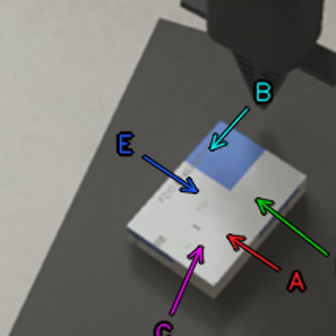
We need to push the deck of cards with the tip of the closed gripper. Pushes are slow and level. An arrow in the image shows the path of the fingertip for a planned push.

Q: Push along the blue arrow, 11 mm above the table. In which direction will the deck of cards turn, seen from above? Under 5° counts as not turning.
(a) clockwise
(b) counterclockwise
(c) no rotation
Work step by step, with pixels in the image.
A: The push goes from (144, 156) to (195, 191).
In the image, it goes mostly right.
The center of mass is at (217, 208).
The push's line passes through the center of mass.
Pushing right, through the center of mass, slides it with almost no turn.
Answer: c
